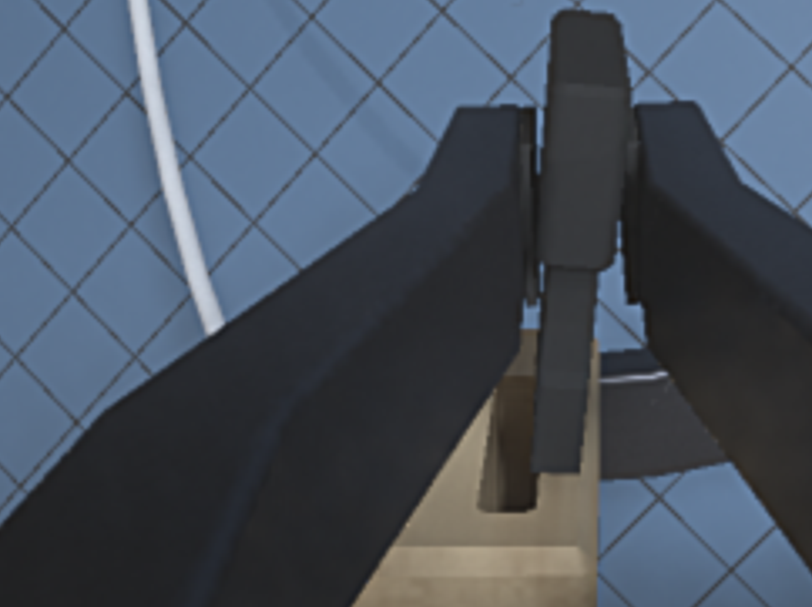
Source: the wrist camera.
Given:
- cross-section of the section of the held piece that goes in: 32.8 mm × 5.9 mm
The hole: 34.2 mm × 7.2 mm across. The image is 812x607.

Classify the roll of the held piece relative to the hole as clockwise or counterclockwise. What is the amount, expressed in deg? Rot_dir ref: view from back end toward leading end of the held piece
1 degree counterclockwise
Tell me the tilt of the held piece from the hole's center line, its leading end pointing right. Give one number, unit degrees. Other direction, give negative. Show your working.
Leading end at x=556, y=411
30 mm back along its center line: x=575, y=190
If it were straight, that would be at x=554, y=191
The difference has a component of 21.3 px right
At about 8.4 px/mm, that's 21.3 / 8.4 = 2.5 mm
Its back end leans asin(2.5 / 30) = 5° that way, so its leading end points left
Answer: -5
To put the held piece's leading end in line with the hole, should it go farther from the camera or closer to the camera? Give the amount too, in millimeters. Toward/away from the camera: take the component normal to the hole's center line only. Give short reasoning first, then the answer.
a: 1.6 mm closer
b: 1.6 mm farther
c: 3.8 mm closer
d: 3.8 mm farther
Leading end at x=556, y=411, hole at x=514, y=437
Gap along the axis ≈ 5.9 mm
Pushed straight in, it lands at x=556, y=452
Its miss has a component of 15.5 px closer to the camera
Scale that way ≈ 4.06 px/mm
Offset = 15.5 / 4.06 = 3.8 mm
Answer: d
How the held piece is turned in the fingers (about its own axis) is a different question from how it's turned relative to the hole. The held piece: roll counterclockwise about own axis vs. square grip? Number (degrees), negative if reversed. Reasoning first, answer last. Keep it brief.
Across its leading end, its midline runs from x=533, y=410 to x=579, y=413
Square in the fingers, that would run from x=533, y=410 to x=579, y=413
So it's rolled about 0°
Answer: 0
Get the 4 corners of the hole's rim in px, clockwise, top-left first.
x=496, y=374, x=547, y=375, x=536, y=512, x=475, y=512
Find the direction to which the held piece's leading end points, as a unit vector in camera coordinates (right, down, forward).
[-0.10, 0.93, 0.35]
